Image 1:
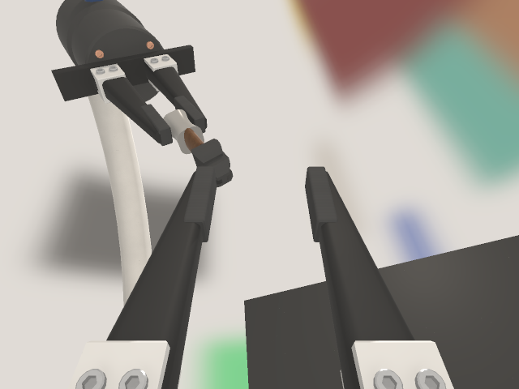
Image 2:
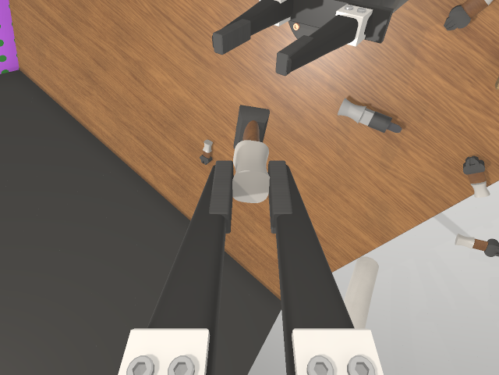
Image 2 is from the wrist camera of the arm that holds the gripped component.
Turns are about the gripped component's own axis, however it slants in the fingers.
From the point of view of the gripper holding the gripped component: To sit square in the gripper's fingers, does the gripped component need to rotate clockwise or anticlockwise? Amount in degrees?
10° anticlockwise
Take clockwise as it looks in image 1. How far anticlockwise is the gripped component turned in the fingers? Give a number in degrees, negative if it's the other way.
10
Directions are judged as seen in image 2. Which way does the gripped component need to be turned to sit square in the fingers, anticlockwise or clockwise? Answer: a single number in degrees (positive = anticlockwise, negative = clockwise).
10
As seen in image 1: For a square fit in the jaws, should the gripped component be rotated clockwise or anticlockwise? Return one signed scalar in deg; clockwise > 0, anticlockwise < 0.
10
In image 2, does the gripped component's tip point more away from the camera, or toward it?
away
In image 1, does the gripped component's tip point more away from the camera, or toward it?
toward
